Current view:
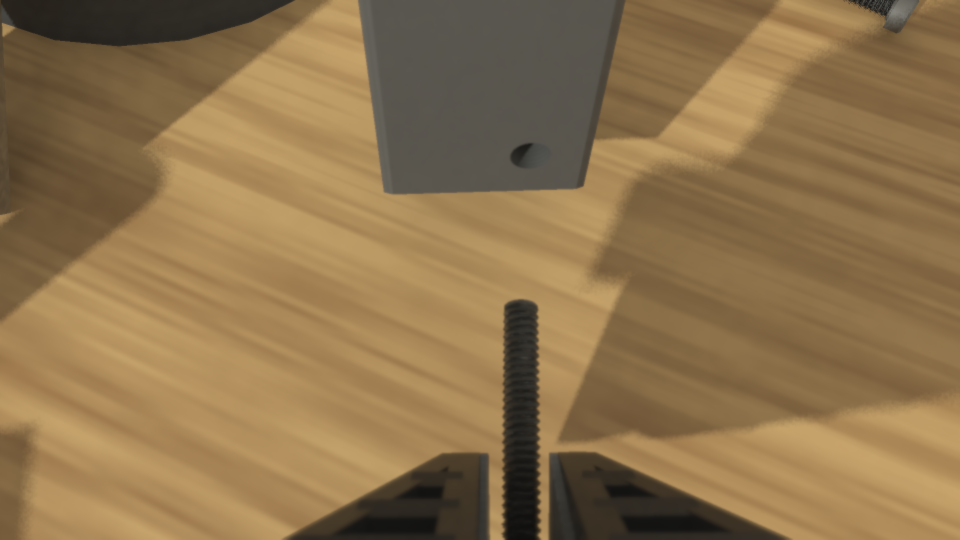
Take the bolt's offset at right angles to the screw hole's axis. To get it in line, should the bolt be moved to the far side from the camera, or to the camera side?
To the camera side, 1.7 mm.

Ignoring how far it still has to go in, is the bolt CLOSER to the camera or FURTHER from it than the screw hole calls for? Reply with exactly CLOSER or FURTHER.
FURTHER

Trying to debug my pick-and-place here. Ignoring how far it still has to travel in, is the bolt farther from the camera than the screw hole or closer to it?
Farther

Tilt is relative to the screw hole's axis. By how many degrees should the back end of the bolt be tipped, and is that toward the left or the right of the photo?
4°, toward the right.

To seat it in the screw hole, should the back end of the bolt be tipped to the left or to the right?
right

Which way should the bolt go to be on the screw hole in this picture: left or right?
right

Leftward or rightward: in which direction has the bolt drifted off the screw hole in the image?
Leftward
